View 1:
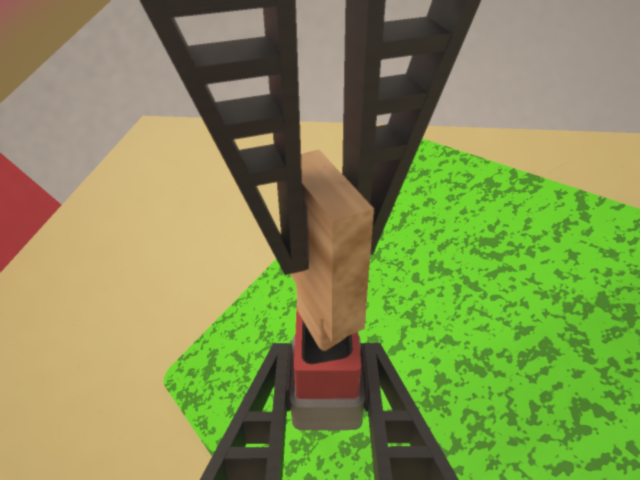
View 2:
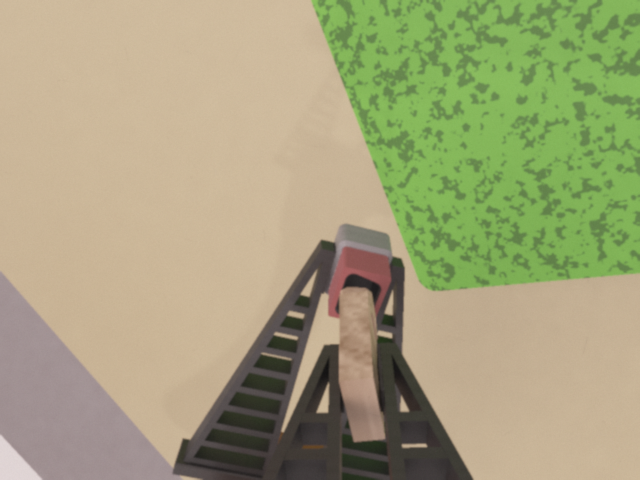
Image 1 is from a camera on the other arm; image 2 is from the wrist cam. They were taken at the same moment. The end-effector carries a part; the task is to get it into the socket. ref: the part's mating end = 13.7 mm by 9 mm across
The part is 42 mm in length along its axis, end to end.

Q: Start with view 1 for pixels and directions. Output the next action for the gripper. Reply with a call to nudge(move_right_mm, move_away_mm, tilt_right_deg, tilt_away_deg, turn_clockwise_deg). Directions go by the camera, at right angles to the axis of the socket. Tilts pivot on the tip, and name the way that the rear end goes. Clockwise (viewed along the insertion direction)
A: nudge(0.2, -0.2, 0, 0, 25)
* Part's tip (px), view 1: (325, 330)
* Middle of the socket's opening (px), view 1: (326, 334)
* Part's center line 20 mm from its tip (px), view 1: (325, 269)
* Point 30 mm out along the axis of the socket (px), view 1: (326, 237)
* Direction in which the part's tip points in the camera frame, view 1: [0.01, 0.75, 0.66]
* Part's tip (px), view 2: (358, 299)
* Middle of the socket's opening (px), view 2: (358, 297)
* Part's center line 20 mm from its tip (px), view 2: (360, 345)
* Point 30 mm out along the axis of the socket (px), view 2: (362, 370)
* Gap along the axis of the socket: 1 mm
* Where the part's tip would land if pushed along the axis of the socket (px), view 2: (358, 296)
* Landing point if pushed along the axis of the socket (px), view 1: (325, 334)
